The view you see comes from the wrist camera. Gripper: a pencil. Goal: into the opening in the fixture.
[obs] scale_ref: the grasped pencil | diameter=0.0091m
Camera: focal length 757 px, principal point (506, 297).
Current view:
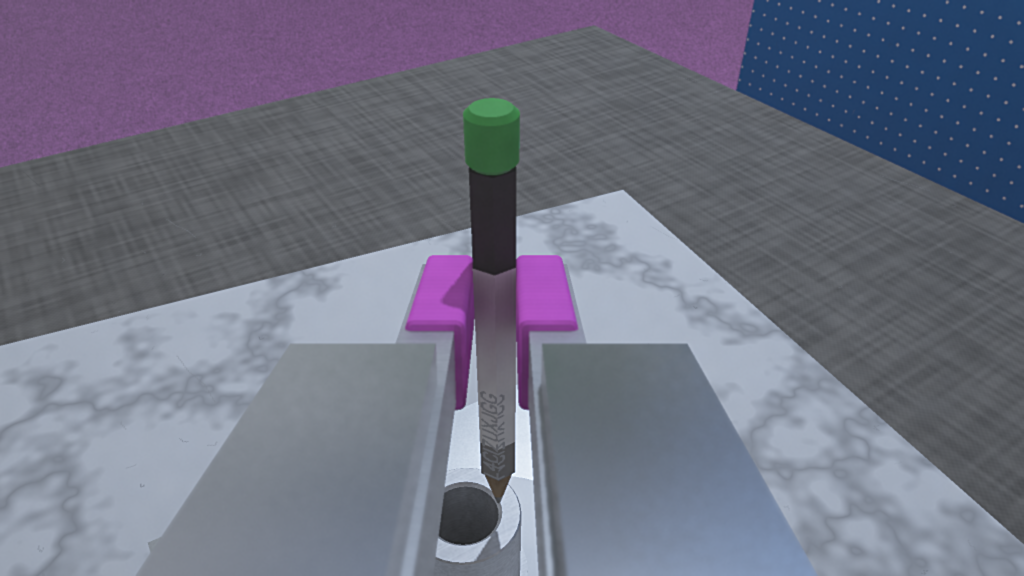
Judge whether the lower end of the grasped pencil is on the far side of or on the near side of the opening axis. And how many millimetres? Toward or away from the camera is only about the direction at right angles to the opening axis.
Near side, 1.7 mm
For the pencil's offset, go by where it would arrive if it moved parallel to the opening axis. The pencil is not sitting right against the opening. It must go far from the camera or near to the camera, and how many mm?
Far from the camera, by 1.7 mm.
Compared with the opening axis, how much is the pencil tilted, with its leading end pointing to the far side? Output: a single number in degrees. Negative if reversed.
0
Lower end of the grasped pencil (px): (498, 501)
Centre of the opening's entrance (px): (464, 512)
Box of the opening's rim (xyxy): [430, 484, 498, 542]
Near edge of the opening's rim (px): (464, 542)
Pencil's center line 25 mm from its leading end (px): (497, 432)
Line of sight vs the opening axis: 36°
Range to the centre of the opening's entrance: 19.5 cm
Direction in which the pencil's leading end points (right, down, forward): [0.01, 0.78, 0.62]
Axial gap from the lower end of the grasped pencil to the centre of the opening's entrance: 6.0 mm
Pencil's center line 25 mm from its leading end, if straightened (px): (498, 432)
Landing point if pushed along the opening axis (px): (498, 516)
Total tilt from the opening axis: 0°
